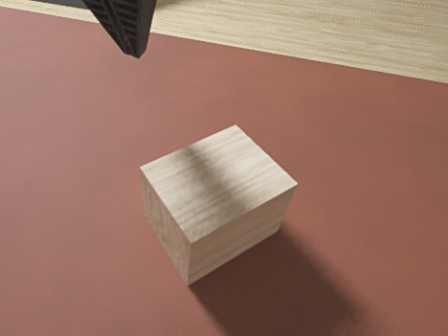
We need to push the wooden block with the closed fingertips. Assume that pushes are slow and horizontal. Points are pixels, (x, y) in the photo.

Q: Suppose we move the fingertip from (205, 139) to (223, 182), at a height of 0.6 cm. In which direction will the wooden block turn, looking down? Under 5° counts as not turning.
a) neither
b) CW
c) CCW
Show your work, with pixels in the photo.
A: In the photo, it goes mostly down.
The center of mass is at (212, 201). Projected to the push's height, it's at (210, 215).
The push's line passes right of the center of mass.
Pushing down, right of the center of mass, turns it clockwise.
Answer: b
